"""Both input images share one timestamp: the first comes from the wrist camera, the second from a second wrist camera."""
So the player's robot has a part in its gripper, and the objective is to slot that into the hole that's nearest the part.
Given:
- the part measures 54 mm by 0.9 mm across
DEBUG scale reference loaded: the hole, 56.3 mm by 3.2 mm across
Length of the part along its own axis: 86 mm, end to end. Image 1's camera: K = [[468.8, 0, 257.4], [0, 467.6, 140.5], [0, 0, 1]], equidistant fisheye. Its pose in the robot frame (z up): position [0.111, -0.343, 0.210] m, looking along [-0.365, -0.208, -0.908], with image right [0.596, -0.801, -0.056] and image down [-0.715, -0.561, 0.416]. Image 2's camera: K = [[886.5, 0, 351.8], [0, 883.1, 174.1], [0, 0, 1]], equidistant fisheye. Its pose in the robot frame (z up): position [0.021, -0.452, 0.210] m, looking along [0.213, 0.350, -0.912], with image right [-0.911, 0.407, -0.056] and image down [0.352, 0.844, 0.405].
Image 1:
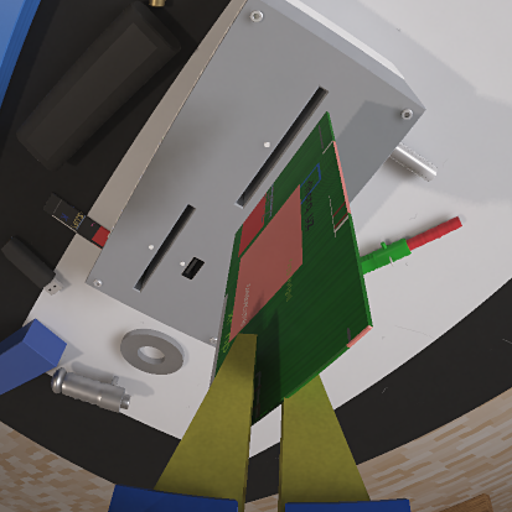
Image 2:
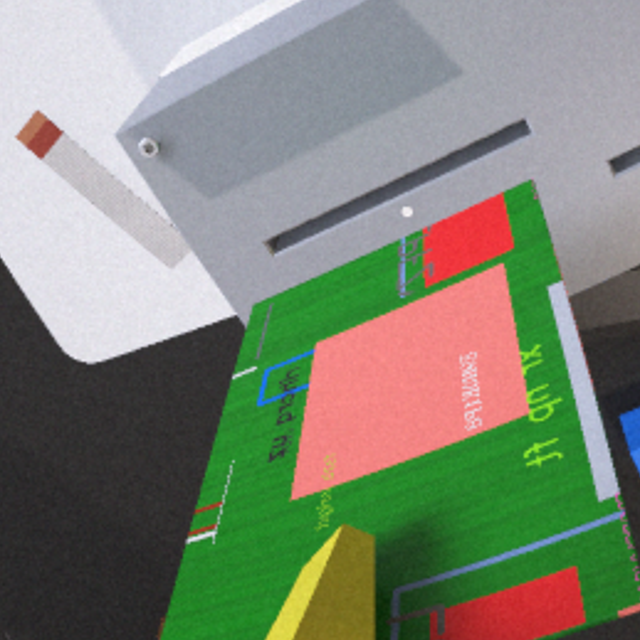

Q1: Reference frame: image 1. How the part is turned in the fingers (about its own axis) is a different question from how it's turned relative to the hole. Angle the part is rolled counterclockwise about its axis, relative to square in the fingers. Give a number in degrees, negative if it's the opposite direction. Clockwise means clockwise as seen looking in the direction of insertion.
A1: -31
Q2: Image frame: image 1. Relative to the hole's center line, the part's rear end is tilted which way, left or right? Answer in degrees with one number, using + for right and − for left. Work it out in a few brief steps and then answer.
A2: Tip at (279, 177)
50 mm back along its center line: (274, 280)
If it were straight, that would be at (275, 281)
The difference has a component of 0.3 px left
At about 4.35 px/mm, that's 0.3 / 4.35 = 0.1 mm
Its rear end leans asin(0.1 / 50) = 0° that way
Final answer: 0
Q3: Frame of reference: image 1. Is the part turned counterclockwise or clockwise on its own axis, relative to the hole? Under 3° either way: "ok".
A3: ok
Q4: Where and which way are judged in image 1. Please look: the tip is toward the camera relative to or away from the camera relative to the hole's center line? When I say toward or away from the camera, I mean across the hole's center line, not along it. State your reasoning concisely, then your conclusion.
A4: Image 1: tip at (279, 177), hole at (278, 151)
Image 2: tip at (388, 246), hole at (395, 190)
Let g be the gap along the axis, d the offset away from image 1's camera, and s the offset to the right in image 1
s ≈ 0.4 mm
In image 1 it looks 8.4 mm out along the axis: 0.44 g + 0.9 d = 8.4
In image 2 it looks 9.6 mm out along the axis: 0.42 g - 0.79 d - 0.45 s = 9.6
Solving: g = 21.3 mm, d = -1.1 mm
Final answer: toward
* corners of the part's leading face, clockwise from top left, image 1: (323, 114), (326, 115), (239, 231), (237, 230)
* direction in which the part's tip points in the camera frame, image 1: [0.06, -0.41, 0.91]
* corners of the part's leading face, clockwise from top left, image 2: (259, 301), (524, 181), (526, 185), (262, 304)
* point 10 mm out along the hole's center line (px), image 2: (394, 213)
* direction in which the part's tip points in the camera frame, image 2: [0.06, -0.41, 0.91]
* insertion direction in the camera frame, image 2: [0.06, -0.41, 0.91]
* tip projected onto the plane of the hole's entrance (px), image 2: (390, 193)
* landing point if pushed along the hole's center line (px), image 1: (279, 148)
